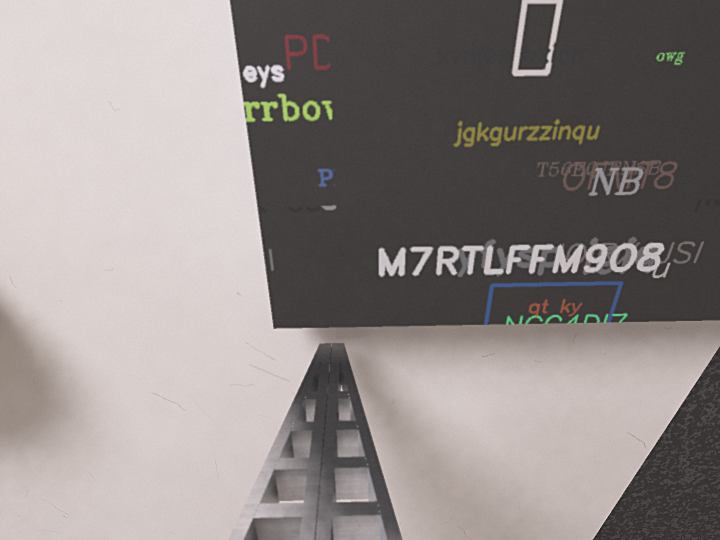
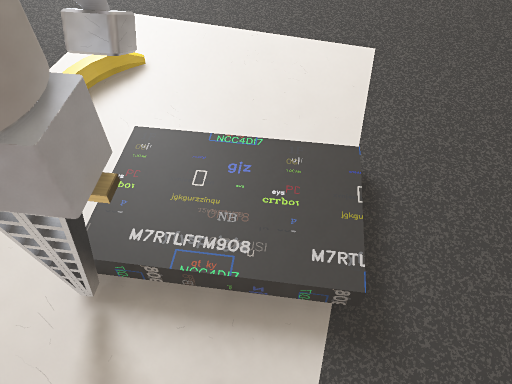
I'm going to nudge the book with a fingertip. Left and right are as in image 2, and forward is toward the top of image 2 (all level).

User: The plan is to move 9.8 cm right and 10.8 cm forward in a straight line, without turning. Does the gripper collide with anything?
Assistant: Yes
